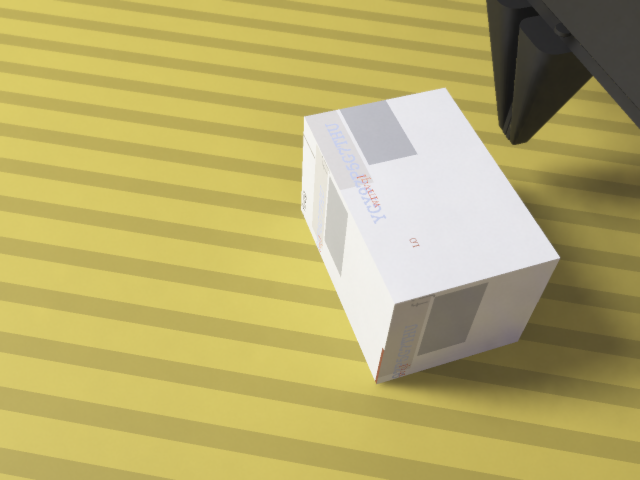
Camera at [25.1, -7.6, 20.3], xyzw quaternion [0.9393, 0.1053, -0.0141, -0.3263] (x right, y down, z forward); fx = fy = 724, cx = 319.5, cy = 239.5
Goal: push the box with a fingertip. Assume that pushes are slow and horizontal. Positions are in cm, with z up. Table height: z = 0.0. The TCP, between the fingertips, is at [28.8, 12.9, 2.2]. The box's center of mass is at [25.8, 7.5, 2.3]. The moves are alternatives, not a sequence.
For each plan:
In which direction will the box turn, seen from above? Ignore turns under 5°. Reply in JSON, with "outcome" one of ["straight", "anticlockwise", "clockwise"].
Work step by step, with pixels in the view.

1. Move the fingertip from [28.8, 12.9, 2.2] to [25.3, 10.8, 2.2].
Center of mass: [412, 230]
Path: [512, 134] to [411, 157]
Looking along the push, its line passes 3.1 cm right of the center of mass.
Pushing on the right turns it counterclockwise.
Answer: {"outcome": "anticlockwise"}

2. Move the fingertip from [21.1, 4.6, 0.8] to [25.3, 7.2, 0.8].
Center of mass: [412, 230]
Path: [250, 298] to [390, 261]
The line of the push goes through the center of mass.
That leaves almost no lever to turn it.
Answer: {"outcome": "straight"}

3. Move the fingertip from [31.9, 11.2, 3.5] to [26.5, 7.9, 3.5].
Center of mass: [412, 230]
Path: [615, 156] to [441, 198]
The line of the push goes through the center of mass.
That leaves almost no lever to turn it.
Answer: {"outcome": "straight"}
